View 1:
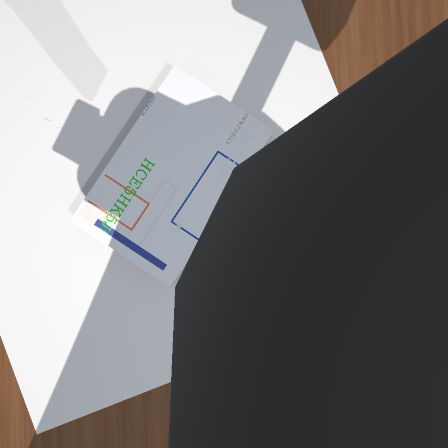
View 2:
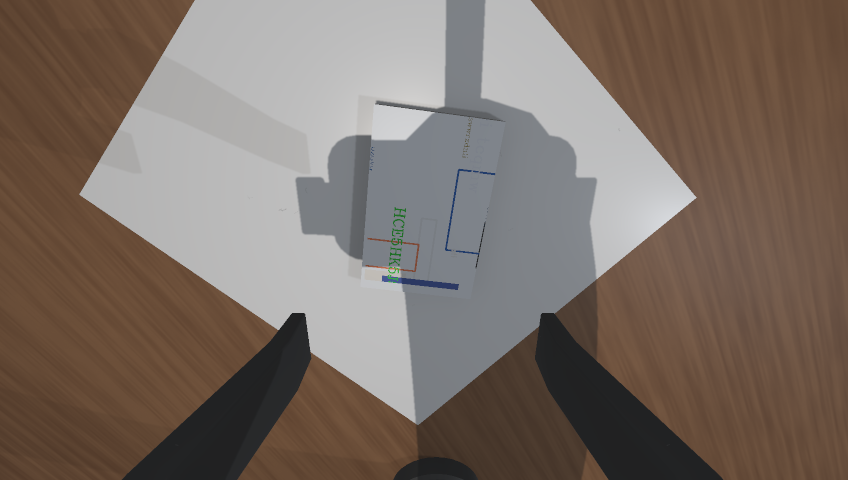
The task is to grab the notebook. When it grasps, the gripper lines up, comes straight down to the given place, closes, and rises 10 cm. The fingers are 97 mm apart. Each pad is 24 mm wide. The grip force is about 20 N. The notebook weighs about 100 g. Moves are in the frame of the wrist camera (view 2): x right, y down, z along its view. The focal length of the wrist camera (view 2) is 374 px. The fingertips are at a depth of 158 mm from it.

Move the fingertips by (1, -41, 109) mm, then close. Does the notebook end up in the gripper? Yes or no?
No

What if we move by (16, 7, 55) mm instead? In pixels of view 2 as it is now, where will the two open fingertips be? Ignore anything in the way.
(366, 324) and (536, 324)

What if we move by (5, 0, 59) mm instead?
(348, 310) and (515, 310)

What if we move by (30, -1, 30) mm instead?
(385, 320) and (578, 320)

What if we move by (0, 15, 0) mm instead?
(308, 372) and (537, 372)
